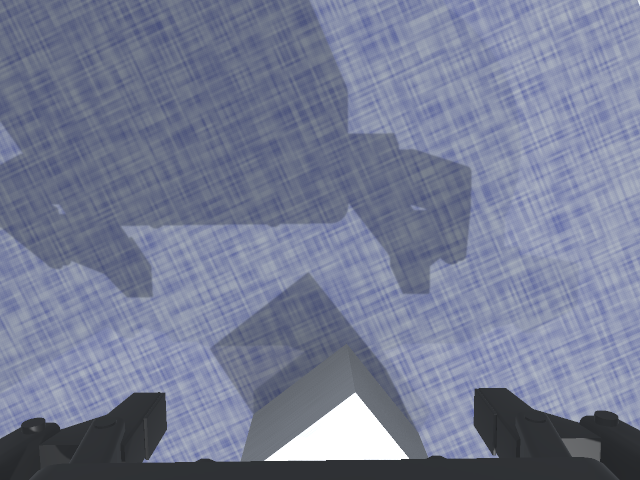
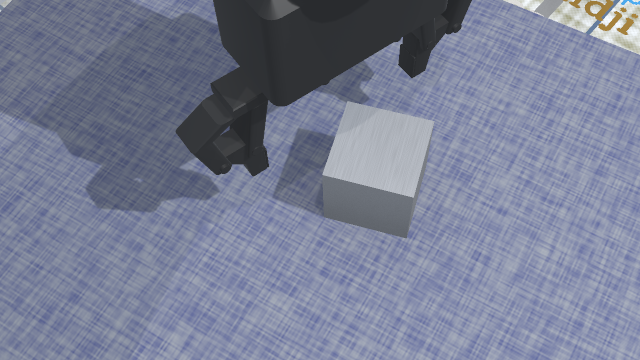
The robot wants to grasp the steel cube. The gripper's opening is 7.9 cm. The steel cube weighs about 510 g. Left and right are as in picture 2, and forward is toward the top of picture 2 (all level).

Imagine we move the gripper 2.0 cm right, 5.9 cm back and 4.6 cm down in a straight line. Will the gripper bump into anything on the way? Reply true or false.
true
